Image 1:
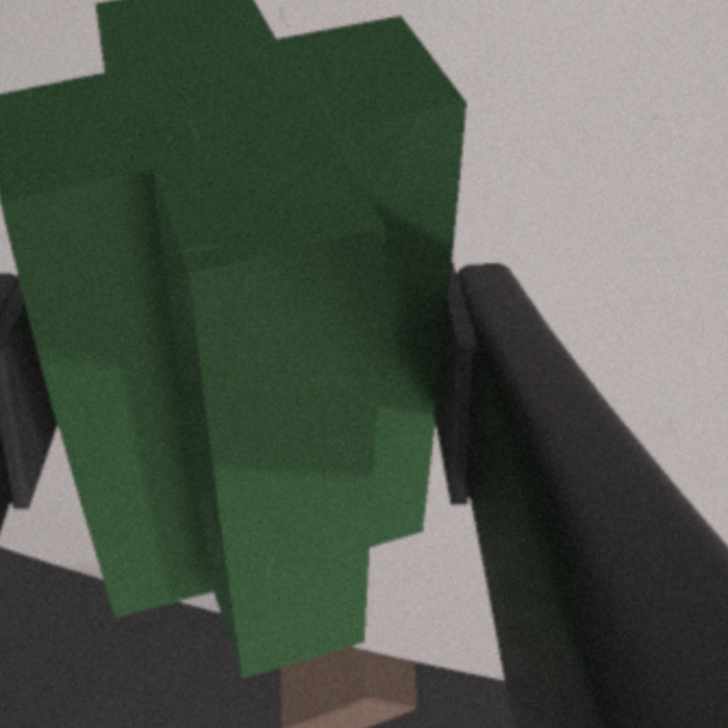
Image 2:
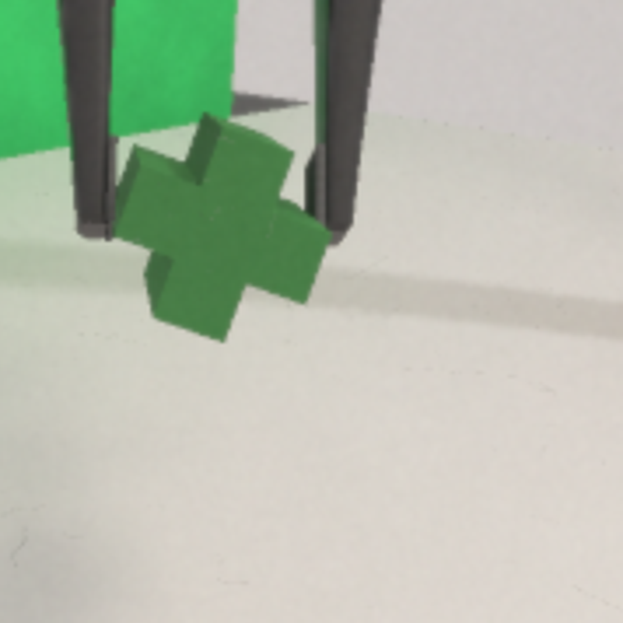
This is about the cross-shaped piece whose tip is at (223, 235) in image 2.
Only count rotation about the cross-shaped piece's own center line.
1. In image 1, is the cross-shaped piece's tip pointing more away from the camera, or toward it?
Away
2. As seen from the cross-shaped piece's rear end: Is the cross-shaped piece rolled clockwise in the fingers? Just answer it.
No
